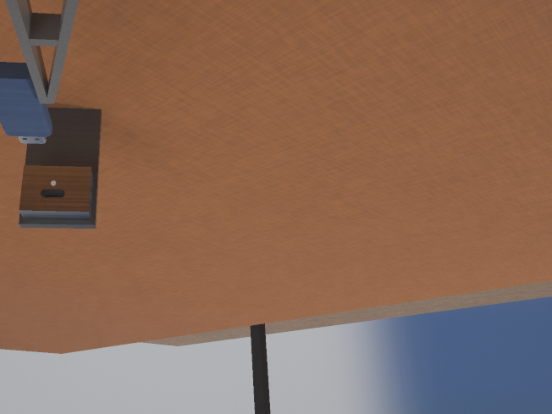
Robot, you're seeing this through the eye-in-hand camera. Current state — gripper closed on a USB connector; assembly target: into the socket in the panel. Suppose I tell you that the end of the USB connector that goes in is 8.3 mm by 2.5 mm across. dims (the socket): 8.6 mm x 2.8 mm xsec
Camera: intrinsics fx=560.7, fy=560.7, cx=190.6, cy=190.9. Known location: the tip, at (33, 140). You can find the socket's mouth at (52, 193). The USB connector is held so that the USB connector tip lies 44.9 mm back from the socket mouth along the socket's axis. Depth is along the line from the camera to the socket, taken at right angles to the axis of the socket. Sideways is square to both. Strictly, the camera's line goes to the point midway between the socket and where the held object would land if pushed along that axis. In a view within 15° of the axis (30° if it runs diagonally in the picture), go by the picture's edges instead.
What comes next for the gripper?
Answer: It's lined up and straight, so guide it straight in.
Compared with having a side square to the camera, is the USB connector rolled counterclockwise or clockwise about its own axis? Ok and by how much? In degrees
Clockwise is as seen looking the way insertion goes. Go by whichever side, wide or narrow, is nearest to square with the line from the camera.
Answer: 23° clockwise
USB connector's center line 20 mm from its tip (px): (20, 107)
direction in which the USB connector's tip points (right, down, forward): [-0.09, 0.38, 0.92]
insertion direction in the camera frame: [-0.09, 0.37, 0.92]
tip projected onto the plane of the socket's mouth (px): (52, 193)
